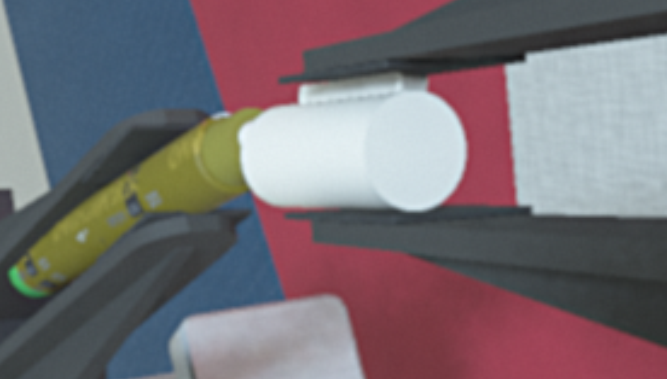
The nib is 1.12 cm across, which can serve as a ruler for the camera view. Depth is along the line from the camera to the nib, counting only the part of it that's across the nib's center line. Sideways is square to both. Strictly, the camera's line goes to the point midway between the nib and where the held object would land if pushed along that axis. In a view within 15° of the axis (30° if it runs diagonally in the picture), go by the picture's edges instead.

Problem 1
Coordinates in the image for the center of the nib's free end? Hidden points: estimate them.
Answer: (271, 129)

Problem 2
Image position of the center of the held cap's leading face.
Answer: (285, 156)

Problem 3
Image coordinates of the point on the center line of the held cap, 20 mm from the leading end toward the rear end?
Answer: (363, 153)

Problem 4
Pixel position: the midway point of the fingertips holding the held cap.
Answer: (344, 144)

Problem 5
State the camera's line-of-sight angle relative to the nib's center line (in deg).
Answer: 34

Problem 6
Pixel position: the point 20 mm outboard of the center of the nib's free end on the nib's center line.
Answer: (344, 86)

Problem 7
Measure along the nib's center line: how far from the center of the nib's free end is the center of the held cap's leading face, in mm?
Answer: 2.3 mm

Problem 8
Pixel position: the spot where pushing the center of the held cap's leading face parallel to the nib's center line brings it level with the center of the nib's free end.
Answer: (277, 160)

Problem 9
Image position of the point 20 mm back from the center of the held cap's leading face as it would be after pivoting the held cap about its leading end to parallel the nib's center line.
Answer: (361, 115)

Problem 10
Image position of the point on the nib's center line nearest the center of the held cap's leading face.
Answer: (279, 125)

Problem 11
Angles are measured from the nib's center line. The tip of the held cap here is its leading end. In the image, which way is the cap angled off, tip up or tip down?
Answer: Tip up

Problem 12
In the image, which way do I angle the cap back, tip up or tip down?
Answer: Tip down

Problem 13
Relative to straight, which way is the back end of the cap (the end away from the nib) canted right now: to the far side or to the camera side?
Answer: Camera side

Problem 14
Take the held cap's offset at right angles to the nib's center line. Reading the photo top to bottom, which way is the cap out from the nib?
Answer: Toward the bottom

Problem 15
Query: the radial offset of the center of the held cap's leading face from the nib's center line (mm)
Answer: 4.9
